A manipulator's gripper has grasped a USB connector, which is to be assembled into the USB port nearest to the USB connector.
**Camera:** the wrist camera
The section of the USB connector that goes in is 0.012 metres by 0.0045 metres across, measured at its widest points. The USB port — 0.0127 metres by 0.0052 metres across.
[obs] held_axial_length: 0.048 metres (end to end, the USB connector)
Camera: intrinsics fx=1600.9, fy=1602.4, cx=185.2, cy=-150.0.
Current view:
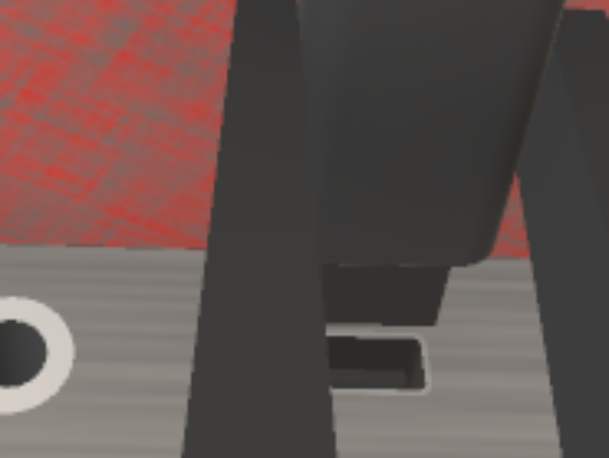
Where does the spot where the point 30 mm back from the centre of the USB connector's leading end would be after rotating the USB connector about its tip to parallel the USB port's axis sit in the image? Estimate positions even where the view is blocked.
[412, 78]

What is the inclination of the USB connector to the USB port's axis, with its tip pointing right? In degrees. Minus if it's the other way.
0.0

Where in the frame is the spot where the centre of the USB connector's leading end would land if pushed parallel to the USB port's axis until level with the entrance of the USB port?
[357, 342]

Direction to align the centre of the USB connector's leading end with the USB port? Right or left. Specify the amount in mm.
0.0 mm

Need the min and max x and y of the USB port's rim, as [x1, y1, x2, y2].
[280, 334, 426, 390]

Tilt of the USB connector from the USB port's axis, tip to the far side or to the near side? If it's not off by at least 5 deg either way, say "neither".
neither

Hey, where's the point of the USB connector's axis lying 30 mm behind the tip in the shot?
[412, 78]

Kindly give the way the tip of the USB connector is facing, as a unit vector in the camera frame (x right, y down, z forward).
[-0.04, 0.75, 0.66]

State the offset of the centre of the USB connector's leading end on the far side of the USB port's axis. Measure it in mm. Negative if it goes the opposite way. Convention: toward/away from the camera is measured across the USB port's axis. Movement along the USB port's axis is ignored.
2.1

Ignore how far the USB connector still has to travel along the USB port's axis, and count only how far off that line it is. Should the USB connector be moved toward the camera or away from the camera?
toward the camera

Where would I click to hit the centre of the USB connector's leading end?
[365, 304]

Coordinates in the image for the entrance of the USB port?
[352, 362]
